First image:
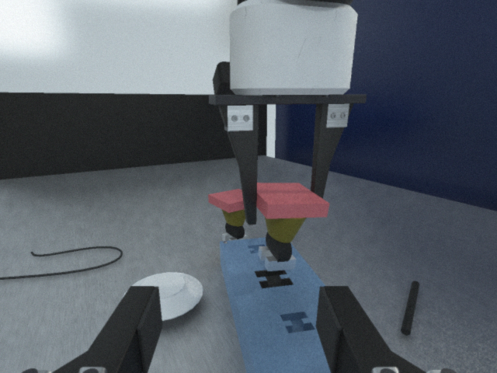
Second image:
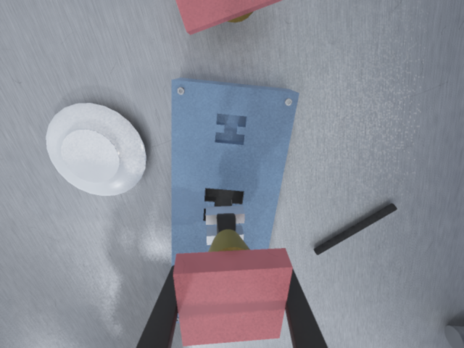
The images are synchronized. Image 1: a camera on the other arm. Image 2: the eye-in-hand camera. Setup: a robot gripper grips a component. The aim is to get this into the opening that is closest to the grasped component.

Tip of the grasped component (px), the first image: (275, 262)
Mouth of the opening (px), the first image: (273, 277)
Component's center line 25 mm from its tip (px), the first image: (279, 235)
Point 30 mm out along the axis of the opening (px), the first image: (273, 245)
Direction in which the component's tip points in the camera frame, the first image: [-0.09, 0.95, 0.31]
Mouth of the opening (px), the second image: (223, 206)
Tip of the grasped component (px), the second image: (224, 220)
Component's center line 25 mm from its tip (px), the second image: (227, 248)
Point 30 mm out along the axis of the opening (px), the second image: (221, 233)
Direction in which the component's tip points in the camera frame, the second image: [-0.09, -0.47, 0.88]
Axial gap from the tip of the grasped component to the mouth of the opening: 14.6 mm
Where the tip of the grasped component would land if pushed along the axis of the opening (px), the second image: (224, 208)
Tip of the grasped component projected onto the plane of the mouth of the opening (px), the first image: (275, 278)
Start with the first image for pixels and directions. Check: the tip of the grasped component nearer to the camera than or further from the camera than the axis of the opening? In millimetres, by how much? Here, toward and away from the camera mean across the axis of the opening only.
1.0 mm nearer
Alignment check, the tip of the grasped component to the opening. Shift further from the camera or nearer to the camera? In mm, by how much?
1.0 mm further
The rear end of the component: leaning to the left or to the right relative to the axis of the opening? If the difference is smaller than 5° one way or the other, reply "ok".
Right
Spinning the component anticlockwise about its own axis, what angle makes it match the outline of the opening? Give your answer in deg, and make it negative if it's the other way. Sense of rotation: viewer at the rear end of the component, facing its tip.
-5
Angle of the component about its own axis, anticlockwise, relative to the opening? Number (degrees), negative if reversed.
5
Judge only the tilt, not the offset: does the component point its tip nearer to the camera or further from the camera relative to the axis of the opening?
Further
